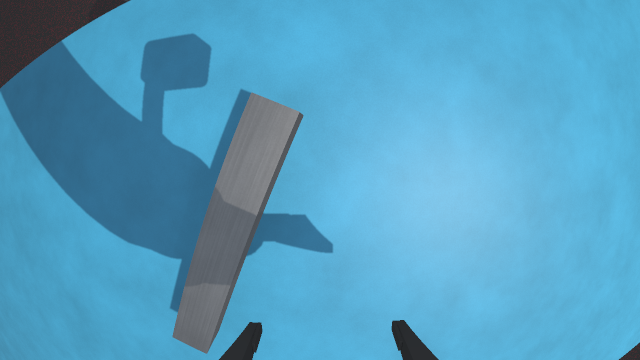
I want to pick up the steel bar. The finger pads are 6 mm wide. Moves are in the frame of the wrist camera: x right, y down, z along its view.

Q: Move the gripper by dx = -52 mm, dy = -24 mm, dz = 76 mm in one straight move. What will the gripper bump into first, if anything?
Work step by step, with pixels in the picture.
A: Path of the gripper's tip: (326, 327) to (250, 242)
Height above the table: 68 mm to -10 mm
After 48 mm, a finger hits the steel bar at (227, 272).
Answer: The steel bar

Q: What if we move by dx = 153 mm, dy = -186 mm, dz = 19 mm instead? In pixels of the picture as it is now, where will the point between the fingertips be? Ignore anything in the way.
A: (541, 11)

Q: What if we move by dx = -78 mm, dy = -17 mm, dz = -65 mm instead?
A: (76, 344)

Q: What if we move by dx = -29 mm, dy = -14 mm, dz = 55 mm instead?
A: (278, 265)
